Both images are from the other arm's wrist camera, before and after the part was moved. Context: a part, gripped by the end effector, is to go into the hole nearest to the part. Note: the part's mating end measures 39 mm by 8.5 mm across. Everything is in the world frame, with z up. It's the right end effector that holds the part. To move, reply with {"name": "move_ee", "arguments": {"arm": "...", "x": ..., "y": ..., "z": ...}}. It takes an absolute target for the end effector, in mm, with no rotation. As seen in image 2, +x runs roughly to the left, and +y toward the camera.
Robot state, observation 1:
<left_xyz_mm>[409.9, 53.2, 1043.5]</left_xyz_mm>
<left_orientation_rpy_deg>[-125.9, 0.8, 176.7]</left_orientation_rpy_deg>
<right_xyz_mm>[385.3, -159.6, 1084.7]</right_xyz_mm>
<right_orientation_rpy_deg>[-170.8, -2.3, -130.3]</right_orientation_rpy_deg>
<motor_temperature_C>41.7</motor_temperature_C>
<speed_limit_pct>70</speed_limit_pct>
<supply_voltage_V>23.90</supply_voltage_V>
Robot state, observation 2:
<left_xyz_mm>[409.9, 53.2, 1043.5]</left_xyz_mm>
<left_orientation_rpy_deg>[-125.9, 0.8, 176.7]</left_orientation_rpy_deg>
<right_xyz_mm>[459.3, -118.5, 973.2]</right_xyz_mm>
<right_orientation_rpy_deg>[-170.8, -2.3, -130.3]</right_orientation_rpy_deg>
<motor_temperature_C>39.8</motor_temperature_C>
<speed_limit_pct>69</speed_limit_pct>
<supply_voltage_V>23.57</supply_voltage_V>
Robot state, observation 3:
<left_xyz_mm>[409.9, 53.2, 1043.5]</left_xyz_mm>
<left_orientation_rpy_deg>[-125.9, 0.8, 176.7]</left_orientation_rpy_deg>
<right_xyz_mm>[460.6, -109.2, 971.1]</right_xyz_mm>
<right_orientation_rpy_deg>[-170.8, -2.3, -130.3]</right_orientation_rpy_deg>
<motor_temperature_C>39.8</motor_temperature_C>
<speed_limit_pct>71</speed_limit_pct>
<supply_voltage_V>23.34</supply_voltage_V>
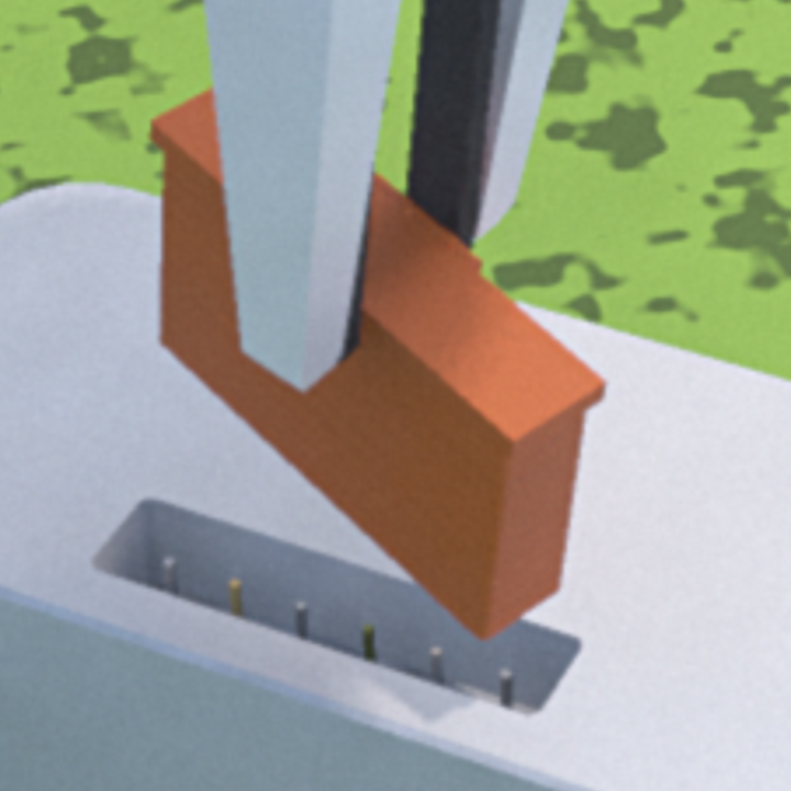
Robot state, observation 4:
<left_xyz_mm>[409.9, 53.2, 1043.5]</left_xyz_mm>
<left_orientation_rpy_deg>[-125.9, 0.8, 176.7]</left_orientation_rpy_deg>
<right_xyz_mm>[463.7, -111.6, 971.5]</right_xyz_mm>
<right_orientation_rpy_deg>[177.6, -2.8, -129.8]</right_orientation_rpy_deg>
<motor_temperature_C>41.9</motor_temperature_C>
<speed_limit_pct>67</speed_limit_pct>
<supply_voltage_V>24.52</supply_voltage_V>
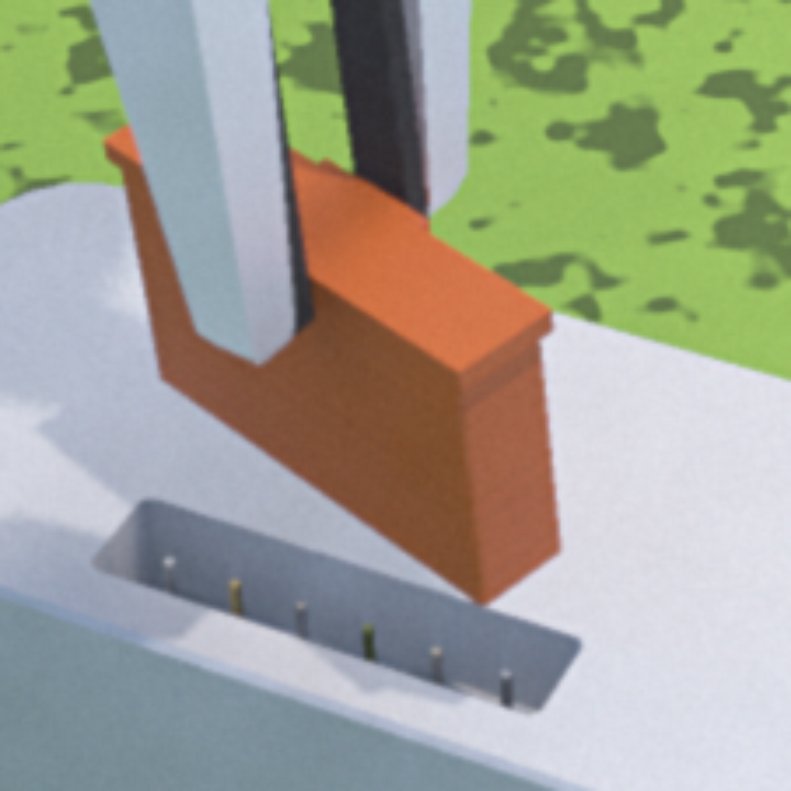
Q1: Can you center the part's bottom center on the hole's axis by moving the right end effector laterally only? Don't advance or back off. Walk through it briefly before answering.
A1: Now at [463.7, -111.6, 971.5]
Move by [2.2, 4.1, 0.0]
x: 463.7 + 2.2 = 465.9
y: -111.6 + 4.1 = -107.5
z: 971.5 + 0.0 = 971.5
So: {"name": "move_ee", "arguments": {"arm": "right", "x": 465.9, "y": -107.5, "z": 971.5}}

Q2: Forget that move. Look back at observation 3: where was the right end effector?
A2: [460.6, -109.2, 971.1]

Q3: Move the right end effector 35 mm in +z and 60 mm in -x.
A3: {"name": "move_ee", "arguments": {"arm": "right", "x": 403.7, "y": -111.6, "z": 1006.5}}
